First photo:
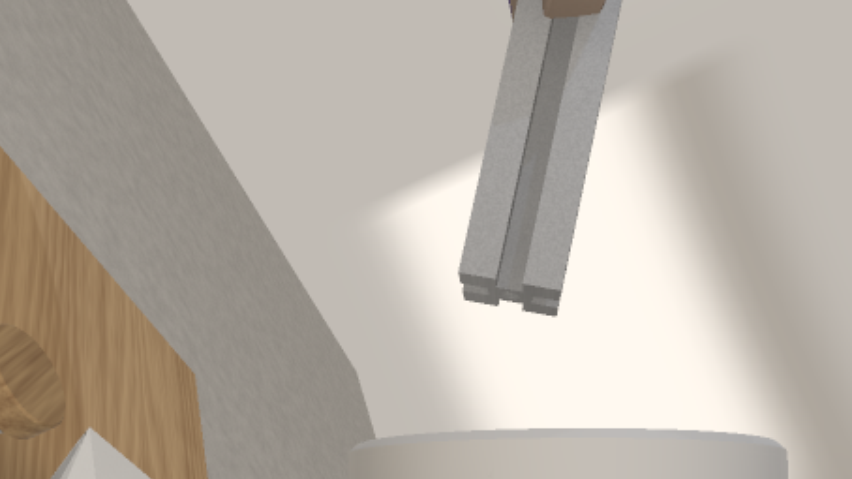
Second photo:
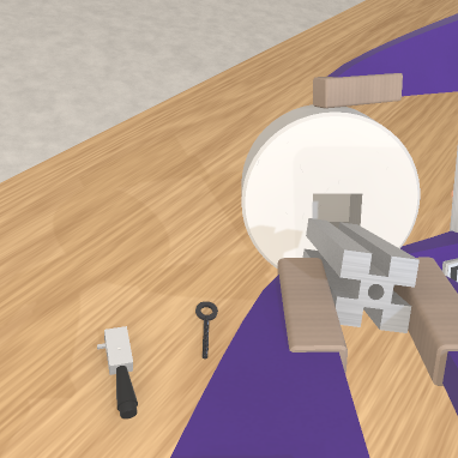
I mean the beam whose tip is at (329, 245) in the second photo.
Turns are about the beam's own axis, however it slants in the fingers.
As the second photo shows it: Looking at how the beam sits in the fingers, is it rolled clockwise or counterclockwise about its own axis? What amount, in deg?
8° clockwise

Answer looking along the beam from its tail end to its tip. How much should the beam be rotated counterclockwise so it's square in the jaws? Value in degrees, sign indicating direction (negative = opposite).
8

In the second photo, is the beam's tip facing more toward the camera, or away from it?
away

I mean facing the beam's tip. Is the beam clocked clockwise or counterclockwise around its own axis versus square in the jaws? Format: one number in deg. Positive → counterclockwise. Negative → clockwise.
8
